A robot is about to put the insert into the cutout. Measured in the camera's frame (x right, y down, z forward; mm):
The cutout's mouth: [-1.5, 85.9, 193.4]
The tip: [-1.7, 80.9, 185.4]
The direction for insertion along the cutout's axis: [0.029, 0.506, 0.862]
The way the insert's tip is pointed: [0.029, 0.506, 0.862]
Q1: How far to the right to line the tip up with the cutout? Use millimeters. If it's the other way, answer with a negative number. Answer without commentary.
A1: 0

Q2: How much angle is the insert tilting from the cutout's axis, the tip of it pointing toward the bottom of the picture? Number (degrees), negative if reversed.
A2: 0

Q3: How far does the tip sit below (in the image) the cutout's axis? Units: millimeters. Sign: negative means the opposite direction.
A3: 0
